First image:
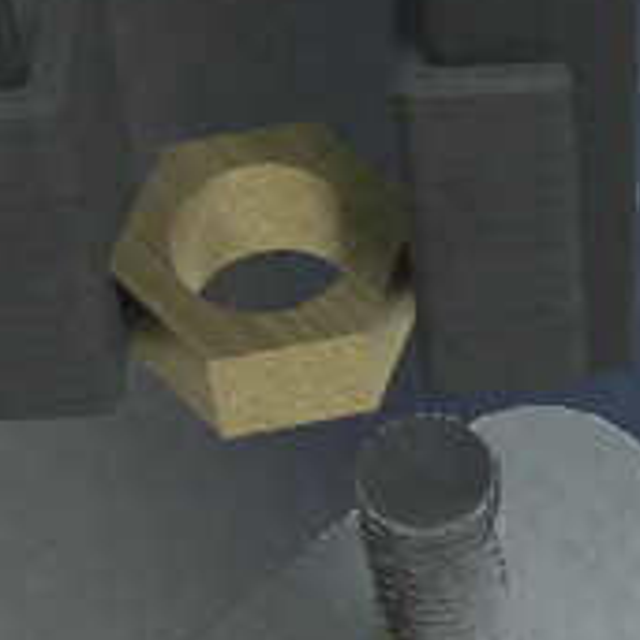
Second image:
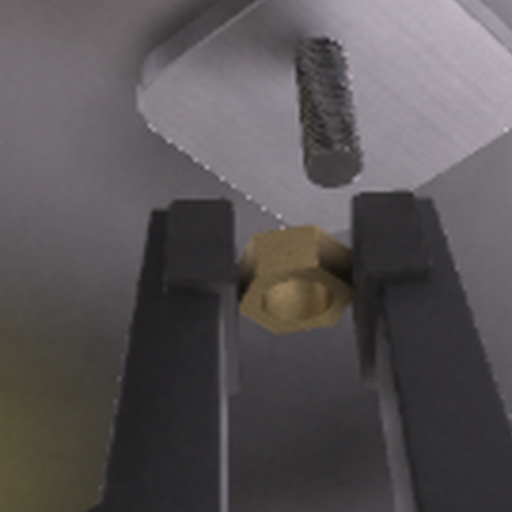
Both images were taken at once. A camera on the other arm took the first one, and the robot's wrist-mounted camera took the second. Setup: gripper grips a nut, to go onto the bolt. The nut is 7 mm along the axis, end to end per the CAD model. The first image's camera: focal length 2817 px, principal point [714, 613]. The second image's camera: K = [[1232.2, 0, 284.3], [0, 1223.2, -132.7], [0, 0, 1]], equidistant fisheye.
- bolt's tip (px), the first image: [425, 470]
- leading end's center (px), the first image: [277, 321]
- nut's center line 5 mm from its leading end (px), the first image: [266, 260]
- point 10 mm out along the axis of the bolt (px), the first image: [412, 360]
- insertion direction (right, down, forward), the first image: [-0.02, 0.52, 0.86]
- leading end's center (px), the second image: [292, 257]
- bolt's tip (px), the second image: [334, 170]
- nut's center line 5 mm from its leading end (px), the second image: [295, 289]
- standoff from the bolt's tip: 14.5 mm
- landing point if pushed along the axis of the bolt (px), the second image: [286, 174]
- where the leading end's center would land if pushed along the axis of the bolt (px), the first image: [307, 484]

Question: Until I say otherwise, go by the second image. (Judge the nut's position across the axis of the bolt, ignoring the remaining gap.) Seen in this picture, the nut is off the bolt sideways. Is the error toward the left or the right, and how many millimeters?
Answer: Toward the left, 6.3 mm

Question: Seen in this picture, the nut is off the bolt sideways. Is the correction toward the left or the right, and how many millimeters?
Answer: Toward the right, 6.3 mm

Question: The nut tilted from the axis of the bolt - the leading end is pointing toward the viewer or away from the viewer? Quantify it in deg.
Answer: toward, 2°

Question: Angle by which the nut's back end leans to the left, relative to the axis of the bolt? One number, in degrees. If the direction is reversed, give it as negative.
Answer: 0
